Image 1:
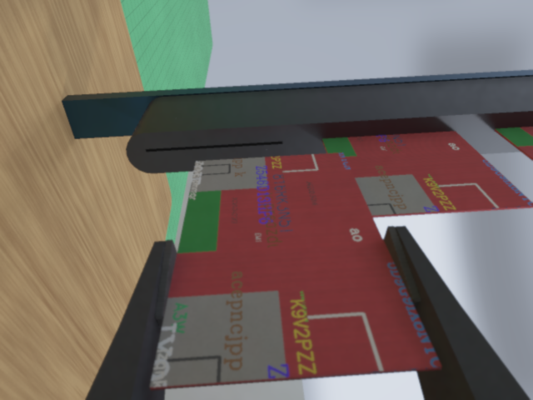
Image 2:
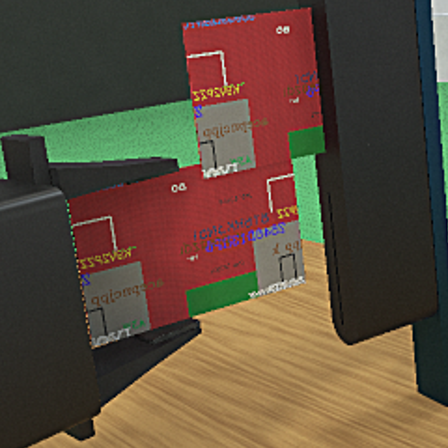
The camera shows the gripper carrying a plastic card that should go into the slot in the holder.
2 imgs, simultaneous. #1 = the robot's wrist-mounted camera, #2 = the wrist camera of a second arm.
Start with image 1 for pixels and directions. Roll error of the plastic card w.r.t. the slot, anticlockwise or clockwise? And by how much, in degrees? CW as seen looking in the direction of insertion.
0 degrees
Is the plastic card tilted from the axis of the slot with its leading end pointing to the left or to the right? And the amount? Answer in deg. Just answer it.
0 degrees
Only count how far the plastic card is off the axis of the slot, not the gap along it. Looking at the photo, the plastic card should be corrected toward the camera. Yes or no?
No
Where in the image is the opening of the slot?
(214, 146)
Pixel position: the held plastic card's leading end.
(269, 157)
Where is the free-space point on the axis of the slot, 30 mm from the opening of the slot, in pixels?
(209, 187)
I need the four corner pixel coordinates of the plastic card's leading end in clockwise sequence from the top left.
(199, 160), (339, 152), (339, 154), (199, 162)
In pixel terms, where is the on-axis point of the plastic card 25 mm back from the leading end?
(274, 195)
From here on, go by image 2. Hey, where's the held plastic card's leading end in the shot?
(297, 214)
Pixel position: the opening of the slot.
(335, 259)
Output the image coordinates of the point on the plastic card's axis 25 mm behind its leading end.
(240, 229)
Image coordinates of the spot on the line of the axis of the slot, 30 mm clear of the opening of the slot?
(269, 279)
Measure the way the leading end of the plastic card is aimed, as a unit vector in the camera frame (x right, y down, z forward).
[0.85, -0.20, 0.48]
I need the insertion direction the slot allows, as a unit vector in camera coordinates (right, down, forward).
[0.85, -0.20, 0.48]
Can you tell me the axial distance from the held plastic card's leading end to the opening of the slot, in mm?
14
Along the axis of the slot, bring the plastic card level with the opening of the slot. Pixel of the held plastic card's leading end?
(328, 206)
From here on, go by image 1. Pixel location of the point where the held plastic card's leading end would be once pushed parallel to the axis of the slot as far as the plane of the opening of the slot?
(267, 140)
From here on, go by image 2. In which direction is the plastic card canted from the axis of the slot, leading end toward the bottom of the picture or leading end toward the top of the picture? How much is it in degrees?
0 degrees
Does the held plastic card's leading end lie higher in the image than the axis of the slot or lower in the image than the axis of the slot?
Higher
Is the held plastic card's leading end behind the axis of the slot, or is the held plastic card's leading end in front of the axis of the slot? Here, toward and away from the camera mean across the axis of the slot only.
In front
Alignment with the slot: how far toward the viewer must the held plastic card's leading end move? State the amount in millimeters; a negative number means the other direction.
-5
